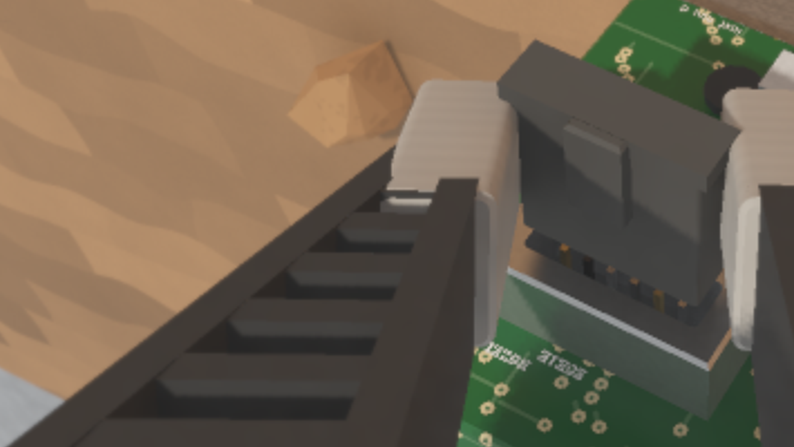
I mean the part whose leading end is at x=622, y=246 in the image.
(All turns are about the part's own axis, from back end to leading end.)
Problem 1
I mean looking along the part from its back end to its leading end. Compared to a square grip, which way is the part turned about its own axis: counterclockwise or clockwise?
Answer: Clockwise
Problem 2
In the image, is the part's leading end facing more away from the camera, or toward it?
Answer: Away
